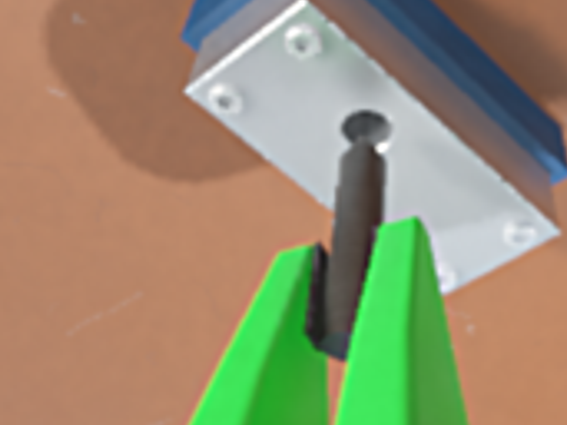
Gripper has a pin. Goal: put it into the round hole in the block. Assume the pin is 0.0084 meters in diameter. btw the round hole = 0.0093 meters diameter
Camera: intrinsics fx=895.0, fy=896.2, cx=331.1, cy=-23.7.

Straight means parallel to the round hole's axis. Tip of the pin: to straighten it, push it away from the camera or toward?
Away

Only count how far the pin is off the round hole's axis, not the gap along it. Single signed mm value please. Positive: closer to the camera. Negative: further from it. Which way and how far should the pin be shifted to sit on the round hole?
-3.7

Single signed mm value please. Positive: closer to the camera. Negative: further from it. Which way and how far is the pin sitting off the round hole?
3.7
